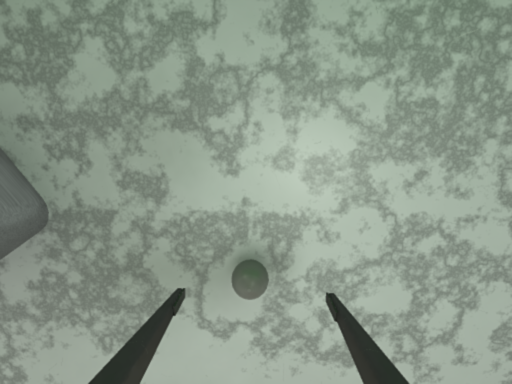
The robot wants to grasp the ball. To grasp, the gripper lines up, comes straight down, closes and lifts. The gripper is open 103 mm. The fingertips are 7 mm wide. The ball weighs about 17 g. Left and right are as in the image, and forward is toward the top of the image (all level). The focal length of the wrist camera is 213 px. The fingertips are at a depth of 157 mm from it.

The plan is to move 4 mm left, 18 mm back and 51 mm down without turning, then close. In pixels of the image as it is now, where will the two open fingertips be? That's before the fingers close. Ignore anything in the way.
(200, 275) and (304, 278)

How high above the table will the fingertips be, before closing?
22 mm

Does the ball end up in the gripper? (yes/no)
yes

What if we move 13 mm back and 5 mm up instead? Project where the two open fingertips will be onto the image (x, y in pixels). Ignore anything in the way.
(184, 312) and (326, 317)

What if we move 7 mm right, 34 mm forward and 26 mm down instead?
(202, 234) and (326, 238)
